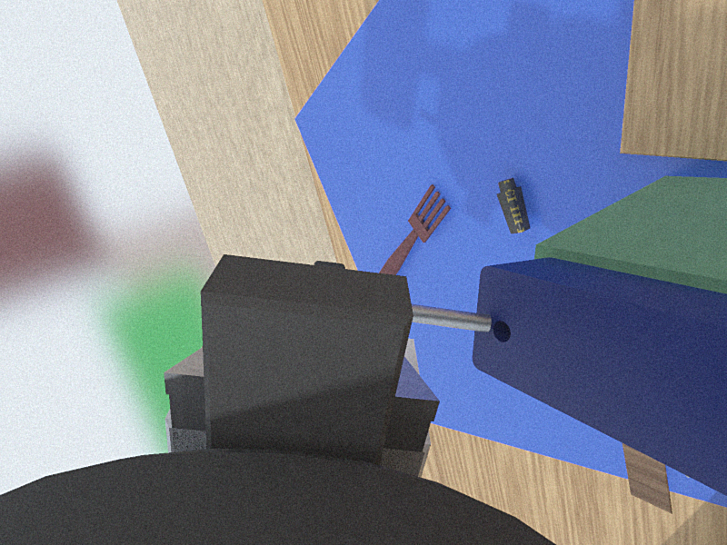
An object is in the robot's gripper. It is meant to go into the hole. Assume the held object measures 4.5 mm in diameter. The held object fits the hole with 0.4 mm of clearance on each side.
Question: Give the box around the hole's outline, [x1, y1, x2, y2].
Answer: [493, 320, 510, 342]
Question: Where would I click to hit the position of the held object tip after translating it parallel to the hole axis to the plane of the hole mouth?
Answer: [491, 322]
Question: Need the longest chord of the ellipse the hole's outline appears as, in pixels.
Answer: 22 px
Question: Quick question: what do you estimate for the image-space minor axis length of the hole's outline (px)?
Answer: 17 px
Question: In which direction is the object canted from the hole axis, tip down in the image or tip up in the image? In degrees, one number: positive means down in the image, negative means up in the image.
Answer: +21
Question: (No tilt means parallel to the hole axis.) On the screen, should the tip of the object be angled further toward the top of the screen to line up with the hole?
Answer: Yes
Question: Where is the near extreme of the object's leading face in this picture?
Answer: [491, 321]
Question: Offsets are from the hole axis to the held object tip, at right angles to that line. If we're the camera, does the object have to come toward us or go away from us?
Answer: toward us
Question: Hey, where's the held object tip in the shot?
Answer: [487, 323]
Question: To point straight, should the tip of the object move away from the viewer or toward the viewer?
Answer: away
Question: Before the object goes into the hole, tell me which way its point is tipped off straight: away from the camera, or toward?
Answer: Toward
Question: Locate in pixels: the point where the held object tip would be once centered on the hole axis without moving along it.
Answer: [498, 332]
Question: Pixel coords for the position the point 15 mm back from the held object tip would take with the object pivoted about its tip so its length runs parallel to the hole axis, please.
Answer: [443, 334]
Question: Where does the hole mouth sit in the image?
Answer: [501, 331]
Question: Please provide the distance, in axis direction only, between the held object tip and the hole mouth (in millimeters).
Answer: 1.3 mm
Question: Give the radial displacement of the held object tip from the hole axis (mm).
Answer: 3.6 mm
